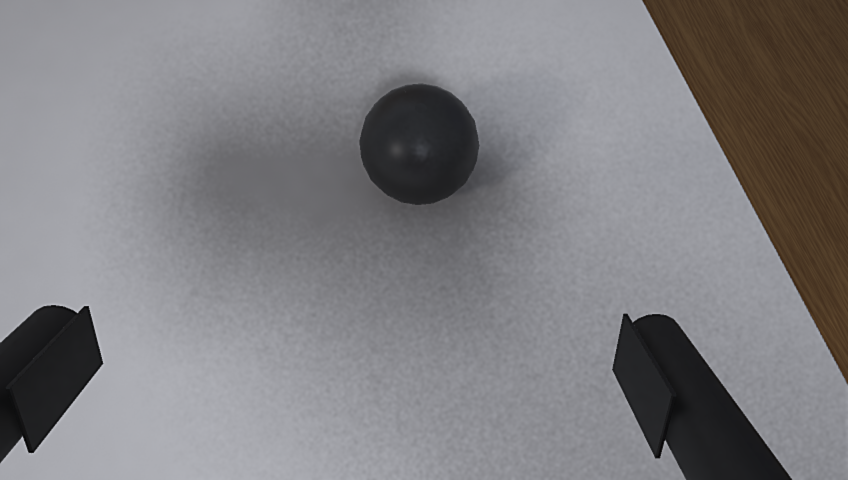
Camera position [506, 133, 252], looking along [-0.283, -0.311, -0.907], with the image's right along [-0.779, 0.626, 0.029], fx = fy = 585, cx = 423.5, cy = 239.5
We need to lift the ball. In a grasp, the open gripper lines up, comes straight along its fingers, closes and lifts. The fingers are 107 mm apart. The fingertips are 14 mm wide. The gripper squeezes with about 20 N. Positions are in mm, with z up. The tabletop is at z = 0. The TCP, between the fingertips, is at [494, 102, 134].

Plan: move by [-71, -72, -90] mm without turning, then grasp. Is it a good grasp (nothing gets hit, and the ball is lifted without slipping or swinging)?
No
